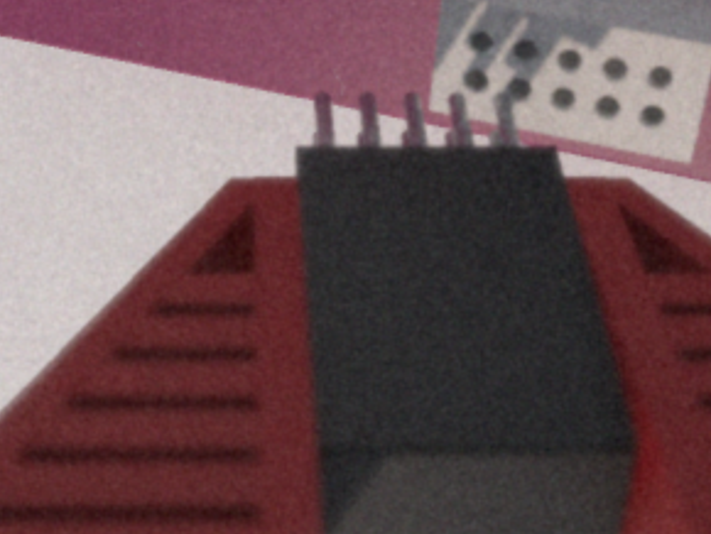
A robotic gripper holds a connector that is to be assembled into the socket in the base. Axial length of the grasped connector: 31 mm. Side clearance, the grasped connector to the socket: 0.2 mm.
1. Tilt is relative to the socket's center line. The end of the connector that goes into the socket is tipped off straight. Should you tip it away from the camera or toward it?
toward
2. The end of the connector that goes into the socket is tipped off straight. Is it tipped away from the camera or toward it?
away
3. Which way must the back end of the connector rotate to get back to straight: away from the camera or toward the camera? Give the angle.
Away from the camera, 6°
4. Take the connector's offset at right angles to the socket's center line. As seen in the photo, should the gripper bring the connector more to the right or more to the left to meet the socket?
It should bring it more to the right.
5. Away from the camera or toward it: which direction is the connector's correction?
Toward the camera.
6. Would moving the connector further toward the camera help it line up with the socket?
Yes
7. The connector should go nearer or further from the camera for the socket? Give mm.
Nearer, 4.3 mm.
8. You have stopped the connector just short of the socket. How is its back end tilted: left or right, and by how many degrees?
Right, 19°
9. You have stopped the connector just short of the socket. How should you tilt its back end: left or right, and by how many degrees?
Left, 19°
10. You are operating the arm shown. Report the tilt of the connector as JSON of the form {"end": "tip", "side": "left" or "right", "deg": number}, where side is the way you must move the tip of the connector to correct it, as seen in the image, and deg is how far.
{"end": "tip", "side": "right", "deg": 19}
